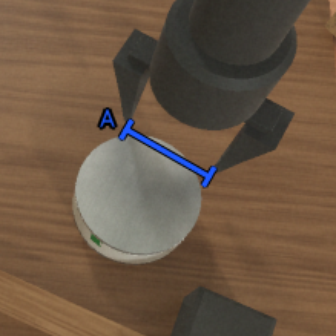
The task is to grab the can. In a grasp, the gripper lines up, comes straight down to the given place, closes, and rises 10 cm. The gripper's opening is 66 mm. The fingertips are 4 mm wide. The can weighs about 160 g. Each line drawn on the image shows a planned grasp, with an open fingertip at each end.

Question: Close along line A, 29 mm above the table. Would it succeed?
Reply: No
